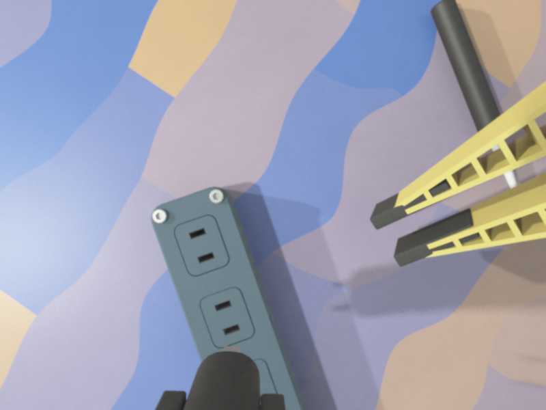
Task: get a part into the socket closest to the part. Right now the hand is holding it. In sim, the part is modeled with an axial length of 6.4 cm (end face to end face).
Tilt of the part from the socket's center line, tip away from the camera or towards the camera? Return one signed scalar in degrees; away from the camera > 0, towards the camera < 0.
0

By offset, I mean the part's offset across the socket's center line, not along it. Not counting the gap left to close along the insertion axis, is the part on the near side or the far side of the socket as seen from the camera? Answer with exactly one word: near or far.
far

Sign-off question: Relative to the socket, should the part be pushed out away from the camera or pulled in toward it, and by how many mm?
In toward the camera, 2.0 mm

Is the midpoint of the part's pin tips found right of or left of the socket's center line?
Right

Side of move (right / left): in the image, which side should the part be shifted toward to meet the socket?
Left

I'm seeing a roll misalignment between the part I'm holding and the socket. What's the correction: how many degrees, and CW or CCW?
22° CCW

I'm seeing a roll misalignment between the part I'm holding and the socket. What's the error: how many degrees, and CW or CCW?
22° CW
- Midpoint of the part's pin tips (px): [231, 364]
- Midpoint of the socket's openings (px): [227, 317]
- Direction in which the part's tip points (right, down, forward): [-0.04, -0.01, 1.00]
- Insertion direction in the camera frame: [-0.04, -0.01, 1.00]
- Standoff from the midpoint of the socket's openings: 46.7 mm
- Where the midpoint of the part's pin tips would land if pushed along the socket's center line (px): [238, 323]
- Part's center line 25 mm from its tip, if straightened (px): [225, 400]
